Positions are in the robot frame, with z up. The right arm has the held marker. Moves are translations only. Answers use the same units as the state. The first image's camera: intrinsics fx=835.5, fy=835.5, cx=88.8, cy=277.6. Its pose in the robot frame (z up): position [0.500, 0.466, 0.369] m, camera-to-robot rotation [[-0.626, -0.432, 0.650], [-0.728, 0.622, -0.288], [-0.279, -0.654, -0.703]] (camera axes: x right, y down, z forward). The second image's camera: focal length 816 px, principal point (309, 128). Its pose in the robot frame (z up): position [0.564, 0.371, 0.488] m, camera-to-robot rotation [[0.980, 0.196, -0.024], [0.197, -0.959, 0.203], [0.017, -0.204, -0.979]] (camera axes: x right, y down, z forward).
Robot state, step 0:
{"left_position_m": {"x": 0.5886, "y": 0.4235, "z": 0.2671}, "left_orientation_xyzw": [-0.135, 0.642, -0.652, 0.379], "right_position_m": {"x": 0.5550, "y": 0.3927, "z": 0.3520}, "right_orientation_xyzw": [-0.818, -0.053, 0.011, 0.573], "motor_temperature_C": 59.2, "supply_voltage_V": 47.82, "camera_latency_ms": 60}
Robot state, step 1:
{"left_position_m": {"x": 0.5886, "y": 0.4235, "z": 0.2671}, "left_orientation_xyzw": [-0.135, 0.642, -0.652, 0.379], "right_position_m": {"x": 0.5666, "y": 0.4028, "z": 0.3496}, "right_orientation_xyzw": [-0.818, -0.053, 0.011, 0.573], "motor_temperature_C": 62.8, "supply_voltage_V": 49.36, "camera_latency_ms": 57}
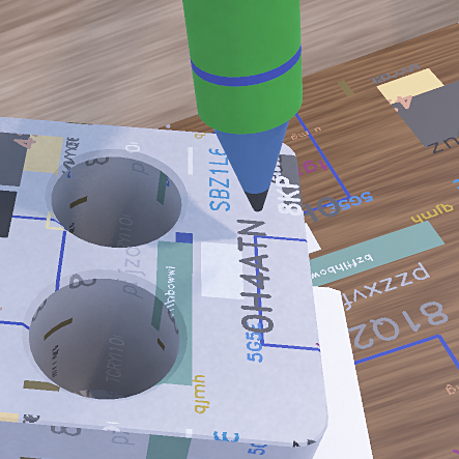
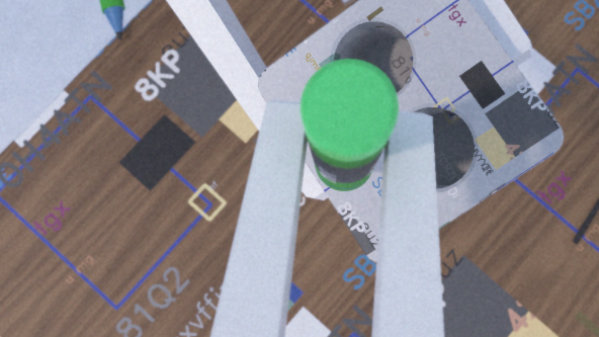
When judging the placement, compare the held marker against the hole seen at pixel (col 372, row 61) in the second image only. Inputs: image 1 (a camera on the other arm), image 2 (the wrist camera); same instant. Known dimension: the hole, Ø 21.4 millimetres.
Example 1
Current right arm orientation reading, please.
[-0.818, -0.053, 0.011, 0.573]
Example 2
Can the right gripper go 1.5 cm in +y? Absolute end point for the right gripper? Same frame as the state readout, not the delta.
{"x": 0.5666, "y": 0.4178, "z": 0.3496}
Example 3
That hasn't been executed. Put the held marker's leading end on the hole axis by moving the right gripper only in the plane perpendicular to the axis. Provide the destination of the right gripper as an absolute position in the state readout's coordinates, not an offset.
{"x": 0.5670, "y": 0.4313, "z": 0.3561}
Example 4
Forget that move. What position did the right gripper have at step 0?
{"x": 0.5550, "y": 0.3927, "z": 0.3520}
